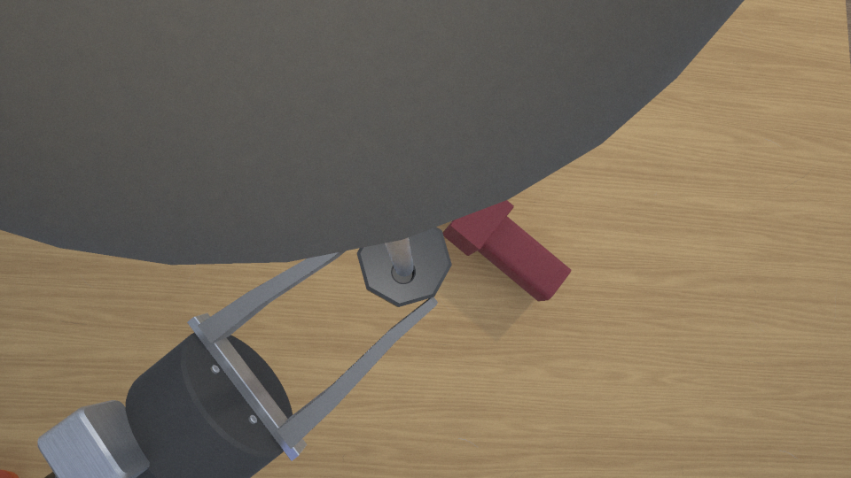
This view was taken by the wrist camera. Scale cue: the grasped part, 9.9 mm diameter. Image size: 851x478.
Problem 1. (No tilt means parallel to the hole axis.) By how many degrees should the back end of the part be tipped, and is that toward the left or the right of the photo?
6°, toward the right.

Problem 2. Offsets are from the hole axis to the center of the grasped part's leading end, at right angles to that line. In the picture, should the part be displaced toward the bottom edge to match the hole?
Yes

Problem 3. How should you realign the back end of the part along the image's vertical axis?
Tilt it down

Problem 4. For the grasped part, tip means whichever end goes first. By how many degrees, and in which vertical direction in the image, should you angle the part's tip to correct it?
6° up

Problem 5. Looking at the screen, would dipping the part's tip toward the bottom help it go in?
No
